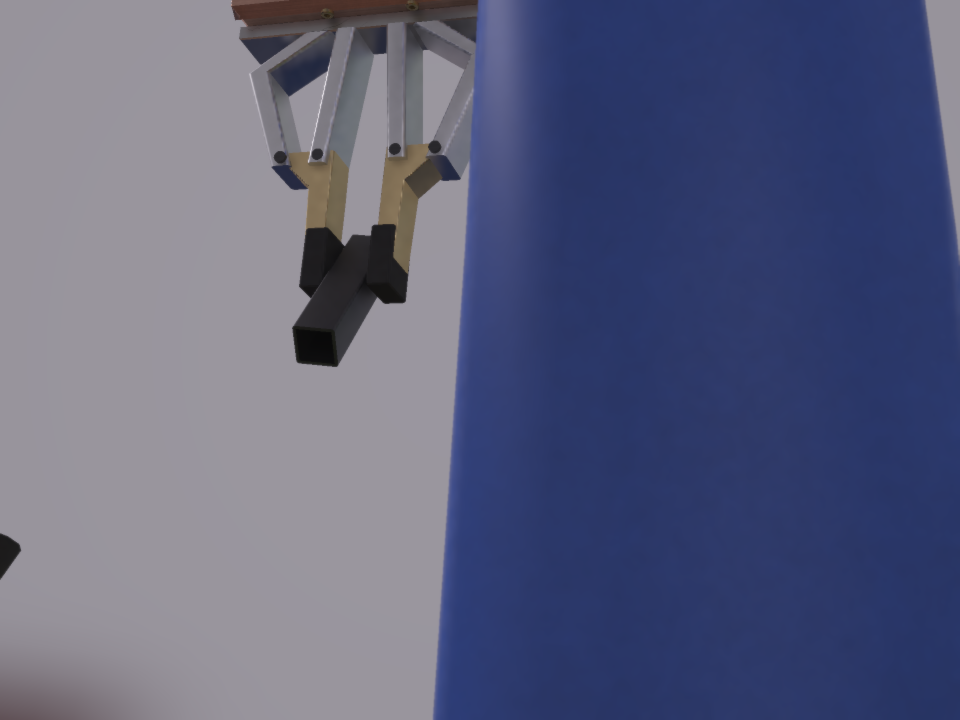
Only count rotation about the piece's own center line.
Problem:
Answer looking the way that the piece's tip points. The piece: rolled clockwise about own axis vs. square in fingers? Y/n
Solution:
No
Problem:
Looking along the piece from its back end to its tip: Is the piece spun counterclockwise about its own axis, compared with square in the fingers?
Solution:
Yes
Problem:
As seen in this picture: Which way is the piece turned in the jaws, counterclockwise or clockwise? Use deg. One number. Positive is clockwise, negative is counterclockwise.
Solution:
8
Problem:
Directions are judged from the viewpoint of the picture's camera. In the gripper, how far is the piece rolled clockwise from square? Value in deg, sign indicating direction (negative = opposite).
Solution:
8
